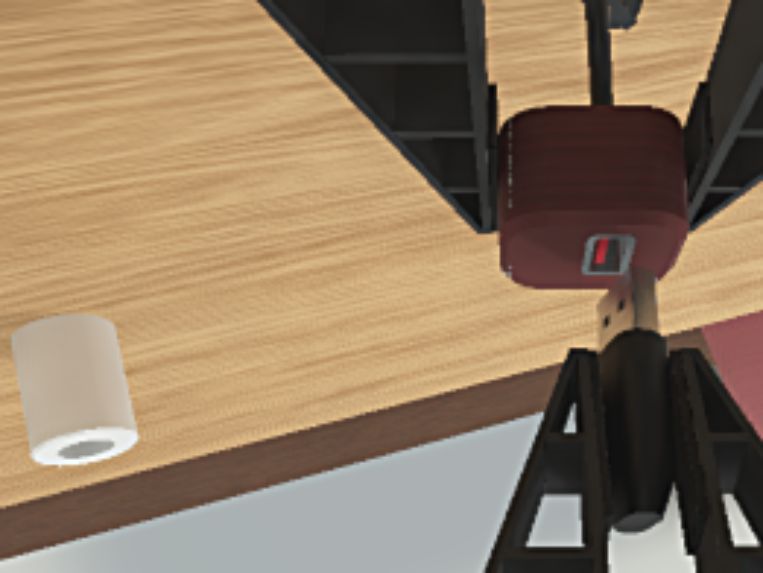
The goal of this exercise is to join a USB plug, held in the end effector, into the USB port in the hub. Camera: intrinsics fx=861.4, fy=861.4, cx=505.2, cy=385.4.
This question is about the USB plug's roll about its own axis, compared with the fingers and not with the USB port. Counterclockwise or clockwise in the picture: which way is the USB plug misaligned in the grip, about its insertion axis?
clockwise

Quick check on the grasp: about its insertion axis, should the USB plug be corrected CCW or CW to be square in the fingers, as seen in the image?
CCW

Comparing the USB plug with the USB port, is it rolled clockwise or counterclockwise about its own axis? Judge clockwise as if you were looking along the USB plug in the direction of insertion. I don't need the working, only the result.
Clockwise

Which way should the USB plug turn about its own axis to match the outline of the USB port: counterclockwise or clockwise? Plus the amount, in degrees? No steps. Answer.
Counterclockwise, 21°

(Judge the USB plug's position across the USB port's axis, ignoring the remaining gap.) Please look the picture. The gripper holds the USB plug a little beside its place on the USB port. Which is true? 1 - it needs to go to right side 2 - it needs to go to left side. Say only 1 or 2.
2

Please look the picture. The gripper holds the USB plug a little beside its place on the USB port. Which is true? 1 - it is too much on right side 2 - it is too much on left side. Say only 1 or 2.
1

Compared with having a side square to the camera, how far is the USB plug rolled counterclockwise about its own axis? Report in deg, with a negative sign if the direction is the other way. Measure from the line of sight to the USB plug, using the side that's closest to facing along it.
-29

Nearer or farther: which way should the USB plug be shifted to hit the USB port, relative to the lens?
Nearer

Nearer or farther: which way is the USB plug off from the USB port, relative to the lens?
Farther

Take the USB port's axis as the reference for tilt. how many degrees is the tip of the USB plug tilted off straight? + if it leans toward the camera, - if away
-13°

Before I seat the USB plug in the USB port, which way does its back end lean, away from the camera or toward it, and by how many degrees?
Toward the camera, by 13 degrees.
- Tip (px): [625, 287]
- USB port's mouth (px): [607, 256]
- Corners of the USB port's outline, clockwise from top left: [595, 238], [629, 238], [619, 271], [588, 272]
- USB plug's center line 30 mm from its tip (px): [634, 457]
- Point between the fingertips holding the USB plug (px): [630, 372]
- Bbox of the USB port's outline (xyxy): [588, 238, 629, 272]
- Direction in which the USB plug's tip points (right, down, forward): [0.02, -0.88, 0.48]
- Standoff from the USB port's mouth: 4.3 mm
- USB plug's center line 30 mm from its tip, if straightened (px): [633, 471]
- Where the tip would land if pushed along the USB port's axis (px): [623, 262]
